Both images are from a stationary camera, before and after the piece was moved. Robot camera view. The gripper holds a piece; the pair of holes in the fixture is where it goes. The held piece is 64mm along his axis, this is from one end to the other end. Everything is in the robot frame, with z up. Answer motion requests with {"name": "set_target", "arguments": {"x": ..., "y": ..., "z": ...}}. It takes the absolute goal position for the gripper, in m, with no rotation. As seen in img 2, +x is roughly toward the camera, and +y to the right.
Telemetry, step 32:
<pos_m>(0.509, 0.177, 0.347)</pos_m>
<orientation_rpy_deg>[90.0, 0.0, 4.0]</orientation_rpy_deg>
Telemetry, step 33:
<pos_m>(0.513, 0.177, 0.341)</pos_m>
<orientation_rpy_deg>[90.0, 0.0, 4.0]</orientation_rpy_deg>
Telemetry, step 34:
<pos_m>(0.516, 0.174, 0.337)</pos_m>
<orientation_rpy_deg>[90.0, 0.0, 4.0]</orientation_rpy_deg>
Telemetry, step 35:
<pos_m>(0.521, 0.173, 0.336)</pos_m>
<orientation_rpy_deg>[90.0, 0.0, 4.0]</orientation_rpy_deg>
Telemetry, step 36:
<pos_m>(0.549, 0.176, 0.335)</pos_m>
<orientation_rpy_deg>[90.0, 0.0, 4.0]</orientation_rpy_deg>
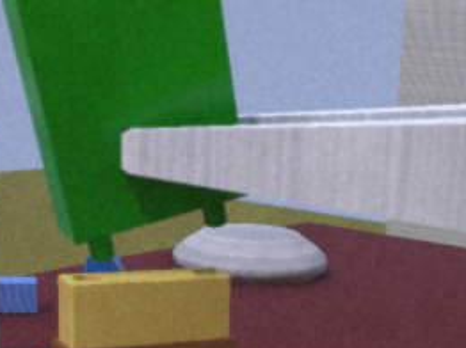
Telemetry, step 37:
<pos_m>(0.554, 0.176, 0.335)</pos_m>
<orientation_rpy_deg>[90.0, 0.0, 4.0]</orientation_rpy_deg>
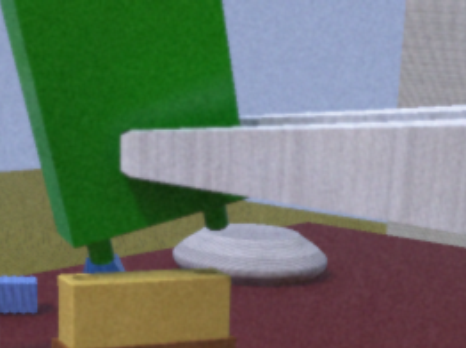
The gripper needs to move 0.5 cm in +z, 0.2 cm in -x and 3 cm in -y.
{"name": "set_target", "arguments": {"x": 0.552, "y": 0.146, "z": 0.340}}
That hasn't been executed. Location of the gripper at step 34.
(0.516, 0.174, 0.337)
